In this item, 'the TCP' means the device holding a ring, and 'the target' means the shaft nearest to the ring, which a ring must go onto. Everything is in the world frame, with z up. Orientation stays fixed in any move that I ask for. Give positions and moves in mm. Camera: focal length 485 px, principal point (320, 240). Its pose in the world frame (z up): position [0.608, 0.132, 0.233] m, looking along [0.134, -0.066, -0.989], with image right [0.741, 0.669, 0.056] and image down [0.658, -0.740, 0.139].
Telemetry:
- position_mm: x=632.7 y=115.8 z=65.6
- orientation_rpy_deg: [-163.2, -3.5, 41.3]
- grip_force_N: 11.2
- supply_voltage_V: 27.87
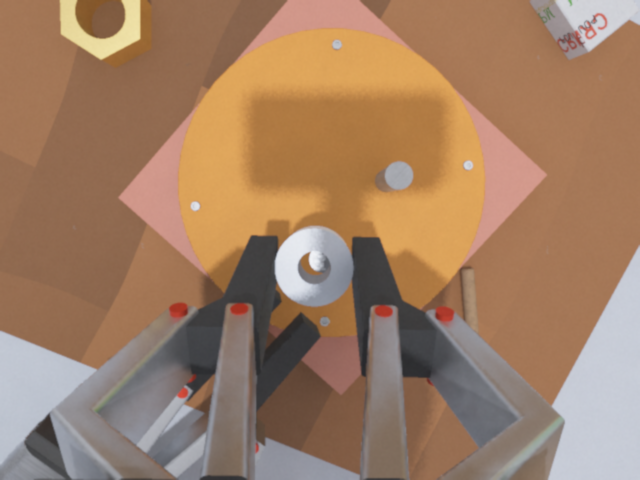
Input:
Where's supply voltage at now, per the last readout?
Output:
27.87 V
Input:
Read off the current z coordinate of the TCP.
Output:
65.6 mm
